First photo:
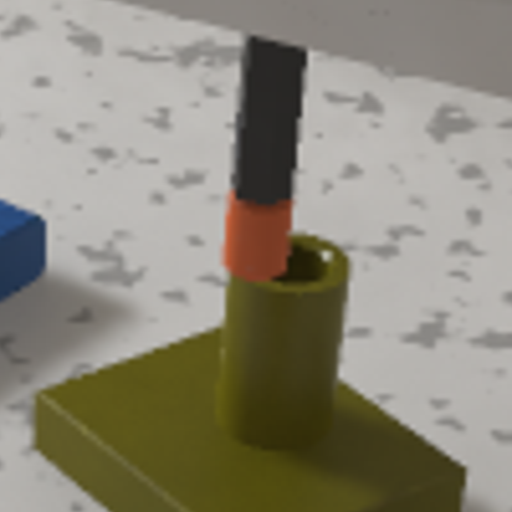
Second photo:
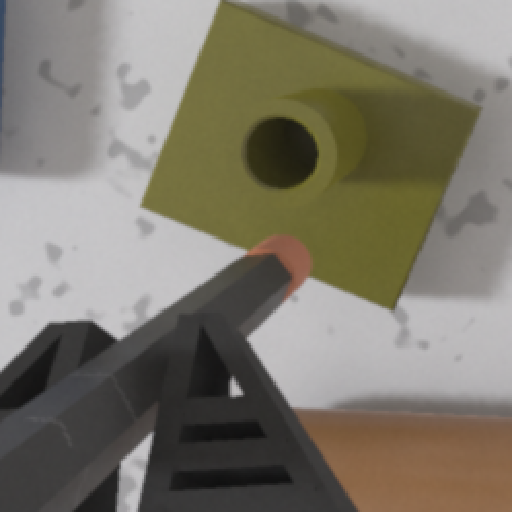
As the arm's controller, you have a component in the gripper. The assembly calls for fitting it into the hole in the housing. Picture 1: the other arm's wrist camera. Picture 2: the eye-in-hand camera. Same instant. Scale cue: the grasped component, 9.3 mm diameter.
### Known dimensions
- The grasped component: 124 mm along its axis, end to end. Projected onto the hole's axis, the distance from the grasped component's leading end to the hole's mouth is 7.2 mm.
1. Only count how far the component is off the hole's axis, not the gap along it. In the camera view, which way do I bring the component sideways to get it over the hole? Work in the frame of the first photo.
To the right
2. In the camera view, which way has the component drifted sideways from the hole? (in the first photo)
To the left
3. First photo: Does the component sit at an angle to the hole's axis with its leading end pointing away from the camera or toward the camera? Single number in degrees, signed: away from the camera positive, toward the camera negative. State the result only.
-1
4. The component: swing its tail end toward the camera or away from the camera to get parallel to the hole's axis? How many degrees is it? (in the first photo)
1° toward
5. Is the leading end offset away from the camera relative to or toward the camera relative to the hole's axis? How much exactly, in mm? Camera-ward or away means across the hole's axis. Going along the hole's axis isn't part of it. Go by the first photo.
16.0 mm toward
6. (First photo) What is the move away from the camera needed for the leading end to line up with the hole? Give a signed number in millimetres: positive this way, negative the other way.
16.0
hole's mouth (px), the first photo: (290, 261)
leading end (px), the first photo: (254, 269)
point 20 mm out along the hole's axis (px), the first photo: (302, 141)
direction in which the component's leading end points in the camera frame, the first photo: [-0.06, 0.79, 0.61]
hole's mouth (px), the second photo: (281, 153)
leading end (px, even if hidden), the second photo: (284, 261)
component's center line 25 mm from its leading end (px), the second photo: (234, 302)
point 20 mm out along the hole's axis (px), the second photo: (244, 171)
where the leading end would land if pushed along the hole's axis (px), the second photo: (295, 251)
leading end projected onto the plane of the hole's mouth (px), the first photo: (250, 312)
